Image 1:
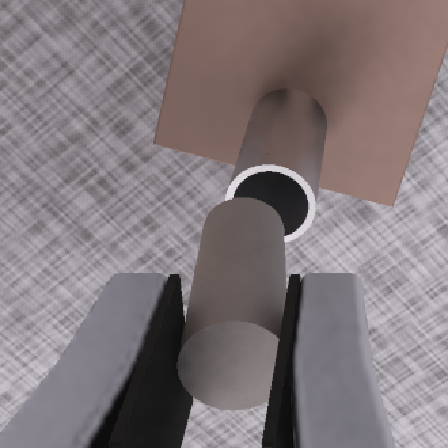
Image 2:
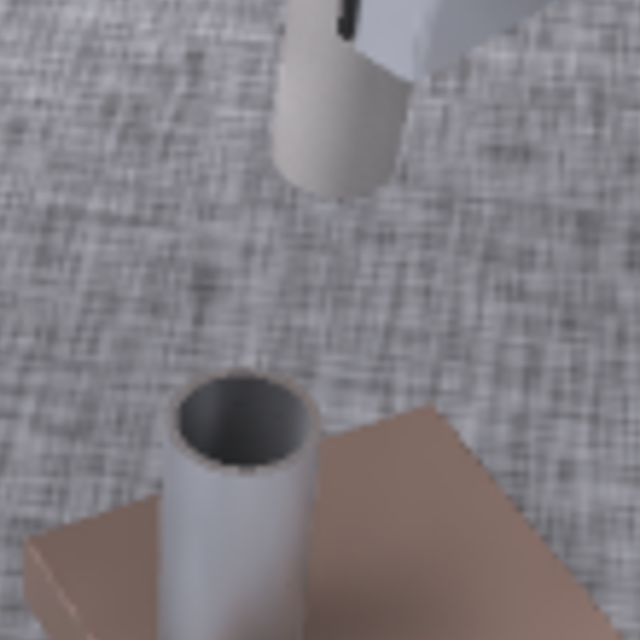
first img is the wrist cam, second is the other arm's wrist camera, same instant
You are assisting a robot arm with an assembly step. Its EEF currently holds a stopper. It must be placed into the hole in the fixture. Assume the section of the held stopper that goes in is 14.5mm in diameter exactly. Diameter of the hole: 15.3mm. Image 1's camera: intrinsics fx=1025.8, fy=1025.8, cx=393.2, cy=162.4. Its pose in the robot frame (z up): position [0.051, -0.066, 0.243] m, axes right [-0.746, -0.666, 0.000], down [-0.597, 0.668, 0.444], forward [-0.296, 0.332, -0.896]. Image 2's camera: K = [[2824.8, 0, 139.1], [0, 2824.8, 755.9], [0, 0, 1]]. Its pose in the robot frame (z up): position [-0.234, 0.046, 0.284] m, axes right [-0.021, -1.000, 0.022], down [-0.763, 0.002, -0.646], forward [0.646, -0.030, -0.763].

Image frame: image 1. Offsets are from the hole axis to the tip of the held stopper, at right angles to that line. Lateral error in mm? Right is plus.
-3.6 mm
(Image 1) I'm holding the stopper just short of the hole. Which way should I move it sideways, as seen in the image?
Right.
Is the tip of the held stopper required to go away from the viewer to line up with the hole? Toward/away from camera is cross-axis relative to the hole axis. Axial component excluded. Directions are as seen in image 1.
yes
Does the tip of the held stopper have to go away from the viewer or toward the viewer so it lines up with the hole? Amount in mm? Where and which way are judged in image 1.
away, 11.4 mm
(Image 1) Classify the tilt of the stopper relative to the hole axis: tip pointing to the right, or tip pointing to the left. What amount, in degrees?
left, 5 degrees
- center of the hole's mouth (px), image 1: (270, 205)
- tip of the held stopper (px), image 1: (243, 232)
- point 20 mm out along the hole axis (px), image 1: (258, 257)
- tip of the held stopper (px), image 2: (333, 154)
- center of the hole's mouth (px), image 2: (243, 420)
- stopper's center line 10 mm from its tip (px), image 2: (346, 82)
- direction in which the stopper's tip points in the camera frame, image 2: [-0.07, 0.58, 0.81]
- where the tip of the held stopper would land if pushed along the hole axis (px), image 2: (313, 371)
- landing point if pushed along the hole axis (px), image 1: (264, 151)
